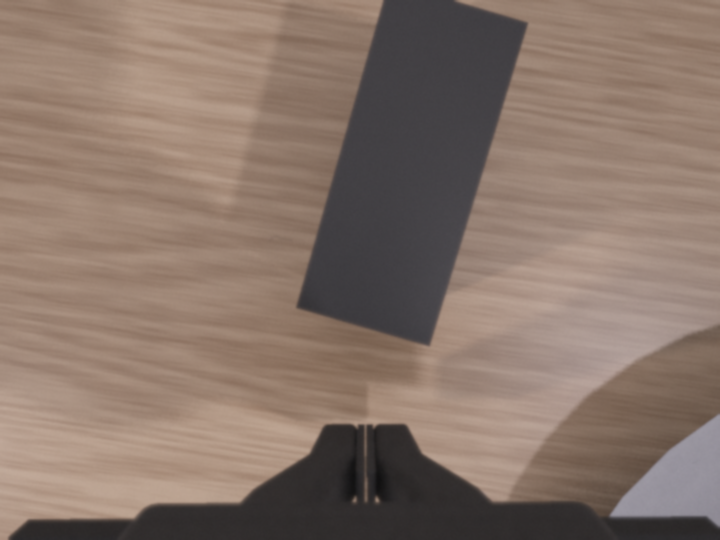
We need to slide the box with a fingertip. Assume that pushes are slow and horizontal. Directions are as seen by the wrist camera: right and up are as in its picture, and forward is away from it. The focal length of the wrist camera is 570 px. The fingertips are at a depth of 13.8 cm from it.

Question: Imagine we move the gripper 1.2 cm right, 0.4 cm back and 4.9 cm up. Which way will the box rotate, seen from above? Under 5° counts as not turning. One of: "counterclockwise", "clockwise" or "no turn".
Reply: counterclockwise
